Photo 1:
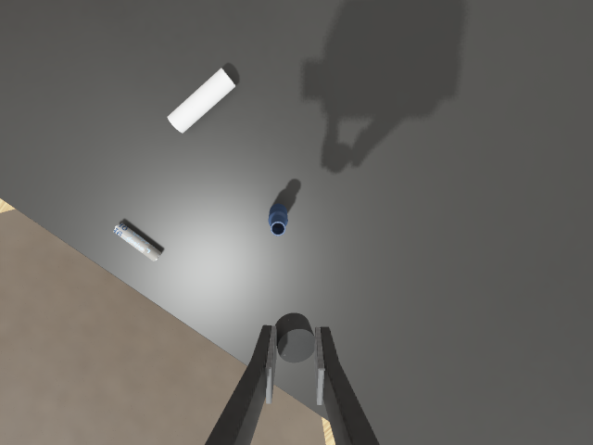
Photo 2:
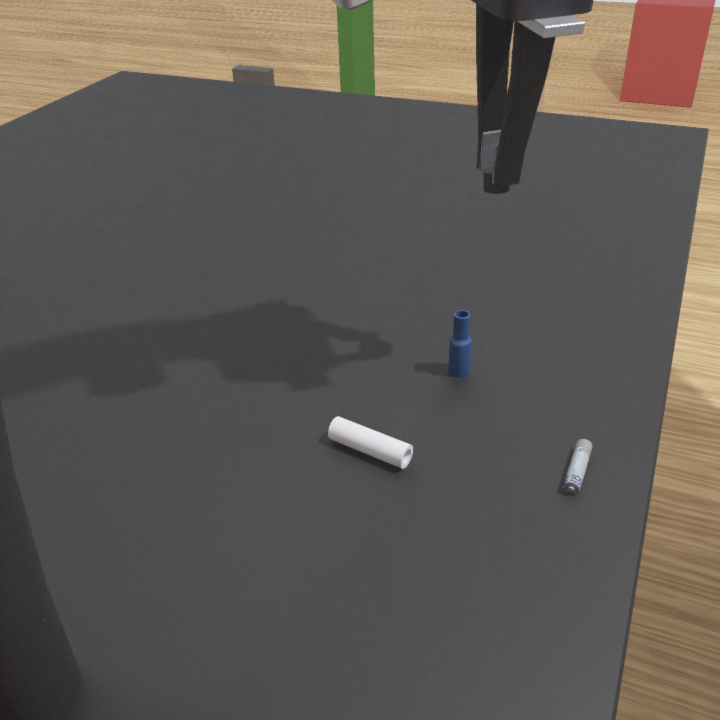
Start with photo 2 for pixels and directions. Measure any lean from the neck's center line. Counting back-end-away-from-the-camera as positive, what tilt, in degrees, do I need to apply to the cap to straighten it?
-7 degrees

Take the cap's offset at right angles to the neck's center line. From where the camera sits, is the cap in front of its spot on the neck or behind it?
behind

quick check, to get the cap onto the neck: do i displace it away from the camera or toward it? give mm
toward the camera, 18 mm

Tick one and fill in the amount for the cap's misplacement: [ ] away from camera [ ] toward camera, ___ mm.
Away from camera, 18 mm

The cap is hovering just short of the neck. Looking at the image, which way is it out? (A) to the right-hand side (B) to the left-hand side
A

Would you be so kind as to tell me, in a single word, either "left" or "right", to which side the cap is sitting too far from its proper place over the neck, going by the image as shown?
right

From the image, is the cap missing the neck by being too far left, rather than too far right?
No
